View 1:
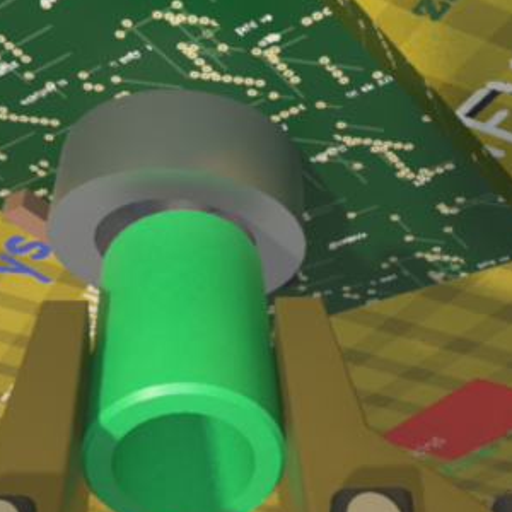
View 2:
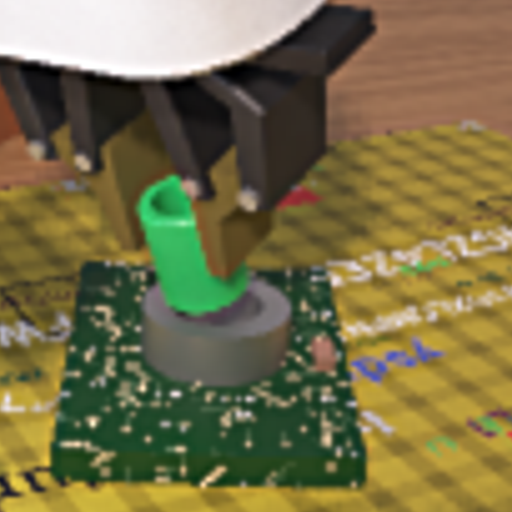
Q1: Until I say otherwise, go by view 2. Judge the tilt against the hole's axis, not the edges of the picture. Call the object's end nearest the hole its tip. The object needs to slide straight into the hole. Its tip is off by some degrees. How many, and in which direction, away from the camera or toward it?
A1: 13 degrees, away from the camera.
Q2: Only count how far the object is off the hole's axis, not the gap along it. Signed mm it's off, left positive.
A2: 2.8 mm
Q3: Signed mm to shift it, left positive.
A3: -2.8 mm
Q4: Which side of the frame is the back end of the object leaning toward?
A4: Left
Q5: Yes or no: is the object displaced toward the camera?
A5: Yes
